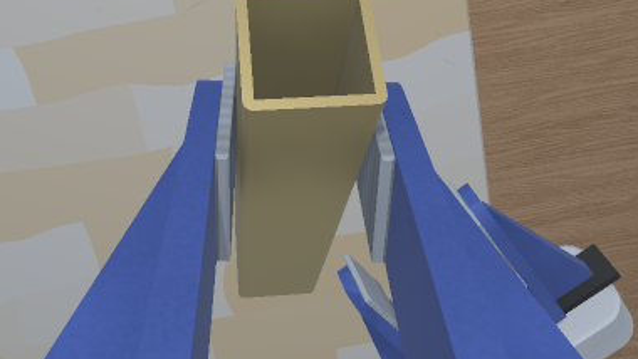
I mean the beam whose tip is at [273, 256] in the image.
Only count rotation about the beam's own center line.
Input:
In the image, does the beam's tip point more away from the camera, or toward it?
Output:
Away
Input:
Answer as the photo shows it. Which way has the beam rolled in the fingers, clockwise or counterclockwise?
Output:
Counterclockwise
